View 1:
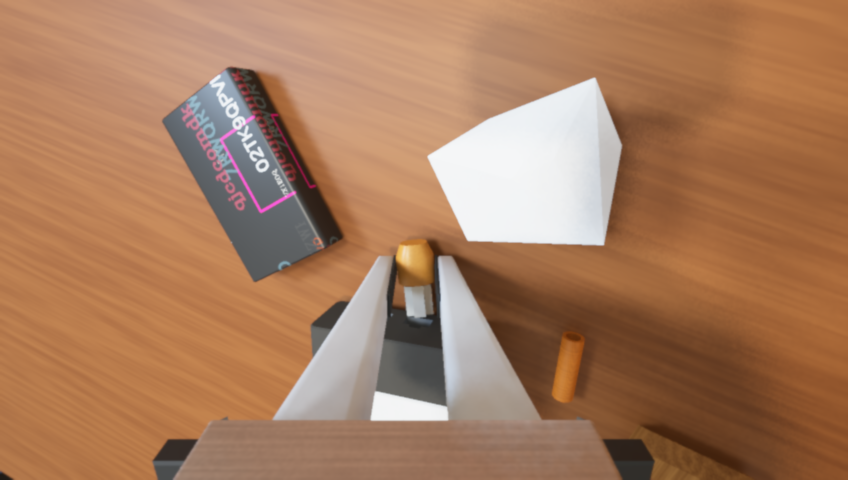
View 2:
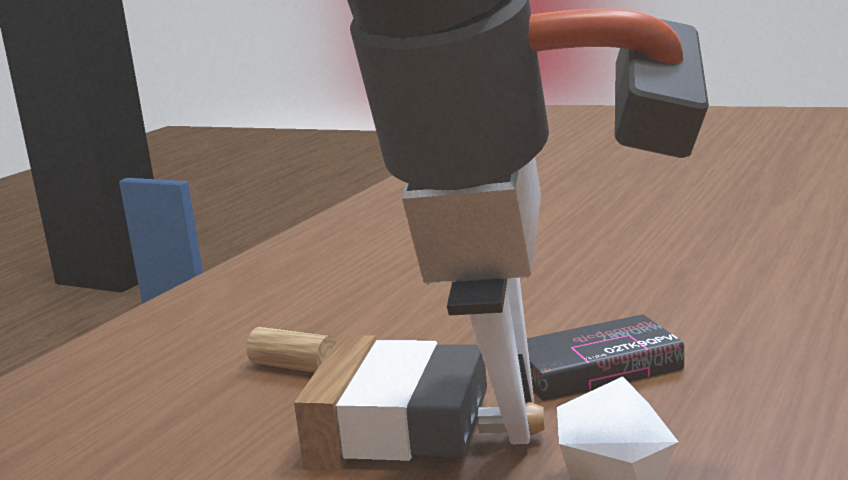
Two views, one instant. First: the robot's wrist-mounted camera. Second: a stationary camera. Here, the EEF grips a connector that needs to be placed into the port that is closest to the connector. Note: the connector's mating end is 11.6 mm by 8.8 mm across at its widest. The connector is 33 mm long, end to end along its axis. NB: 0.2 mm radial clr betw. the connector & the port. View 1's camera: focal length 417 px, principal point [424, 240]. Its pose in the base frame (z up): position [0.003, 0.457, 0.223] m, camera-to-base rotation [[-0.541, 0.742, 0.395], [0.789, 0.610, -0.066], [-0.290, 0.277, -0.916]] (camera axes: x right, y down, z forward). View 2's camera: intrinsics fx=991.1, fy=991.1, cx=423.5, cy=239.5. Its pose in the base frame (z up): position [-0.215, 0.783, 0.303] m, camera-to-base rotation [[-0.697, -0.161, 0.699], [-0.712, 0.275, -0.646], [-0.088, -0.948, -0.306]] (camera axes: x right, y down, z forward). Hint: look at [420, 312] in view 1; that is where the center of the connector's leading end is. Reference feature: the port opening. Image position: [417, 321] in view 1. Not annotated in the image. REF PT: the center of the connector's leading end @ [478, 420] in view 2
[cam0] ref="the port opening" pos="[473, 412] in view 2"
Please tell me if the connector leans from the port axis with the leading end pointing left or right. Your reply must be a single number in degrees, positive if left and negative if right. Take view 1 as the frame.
-6.3
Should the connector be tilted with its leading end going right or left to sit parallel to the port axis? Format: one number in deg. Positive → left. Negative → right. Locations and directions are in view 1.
+6.3
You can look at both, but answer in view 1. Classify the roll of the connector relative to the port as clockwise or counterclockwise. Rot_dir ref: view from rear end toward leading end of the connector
Counterclockwise
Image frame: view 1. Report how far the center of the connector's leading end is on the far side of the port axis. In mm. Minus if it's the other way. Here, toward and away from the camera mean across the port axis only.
+4.1
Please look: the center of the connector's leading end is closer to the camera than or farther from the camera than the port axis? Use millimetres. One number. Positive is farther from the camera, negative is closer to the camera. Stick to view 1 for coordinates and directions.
+4.1
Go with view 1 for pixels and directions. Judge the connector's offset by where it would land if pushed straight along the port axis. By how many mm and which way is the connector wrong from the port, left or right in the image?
1.1 mm right
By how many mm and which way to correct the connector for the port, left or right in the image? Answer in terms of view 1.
1.1 mm left
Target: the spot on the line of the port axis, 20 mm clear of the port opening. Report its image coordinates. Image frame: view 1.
[418, 280]
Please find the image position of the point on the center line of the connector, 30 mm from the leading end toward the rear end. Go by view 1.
[413, 248]
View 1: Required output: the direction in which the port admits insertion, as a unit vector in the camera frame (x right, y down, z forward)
[-0.02, 0.96, 0.29]
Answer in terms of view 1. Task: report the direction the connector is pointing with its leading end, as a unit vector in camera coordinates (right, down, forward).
[0.09, 0.96, 0.26]
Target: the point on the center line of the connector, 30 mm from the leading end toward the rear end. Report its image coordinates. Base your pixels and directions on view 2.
[538, 418]
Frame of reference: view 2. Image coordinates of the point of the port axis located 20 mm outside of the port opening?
[512, 413]
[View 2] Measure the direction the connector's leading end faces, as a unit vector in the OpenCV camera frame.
[-0.99, 0.05, 0.12]
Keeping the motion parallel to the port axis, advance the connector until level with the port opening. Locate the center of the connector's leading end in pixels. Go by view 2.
[473, 420]
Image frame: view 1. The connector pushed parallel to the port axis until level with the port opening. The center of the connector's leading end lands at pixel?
[420, 317]
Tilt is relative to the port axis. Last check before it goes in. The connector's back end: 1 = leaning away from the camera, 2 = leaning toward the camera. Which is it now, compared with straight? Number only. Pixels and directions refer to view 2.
1
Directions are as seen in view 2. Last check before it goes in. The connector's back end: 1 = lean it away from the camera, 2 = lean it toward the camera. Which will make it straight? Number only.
2
